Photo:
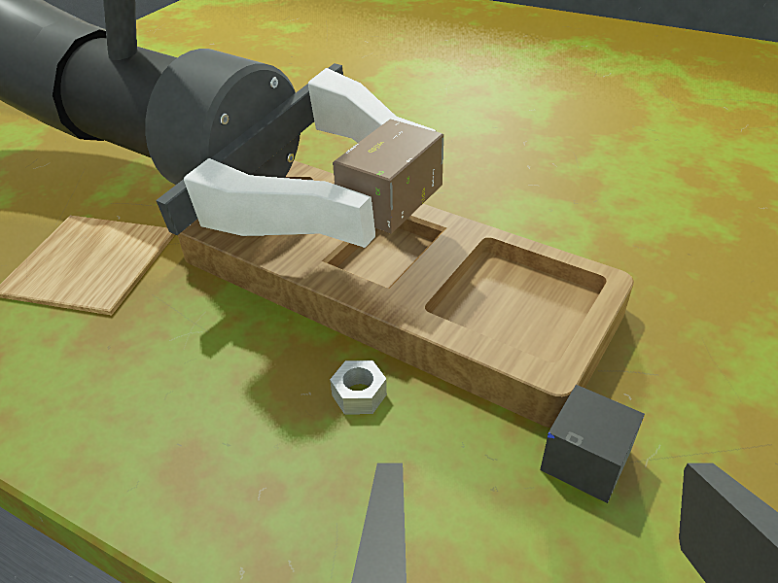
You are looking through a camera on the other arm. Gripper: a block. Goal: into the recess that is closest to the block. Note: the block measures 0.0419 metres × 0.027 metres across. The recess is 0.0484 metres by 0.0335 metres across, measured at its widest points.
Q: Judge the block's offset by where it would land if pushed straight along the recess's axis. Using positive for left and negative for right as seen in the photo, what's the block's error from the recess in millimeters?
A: -3 mm
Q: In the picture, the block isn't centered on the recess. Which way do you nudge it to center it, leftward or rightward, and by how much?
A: Leftward, 3 mm
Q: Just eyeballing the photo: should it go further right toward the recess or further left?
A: It should go further left.
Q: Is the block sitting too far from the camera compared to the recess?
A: No
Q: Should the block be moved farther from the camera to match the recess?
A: Yes
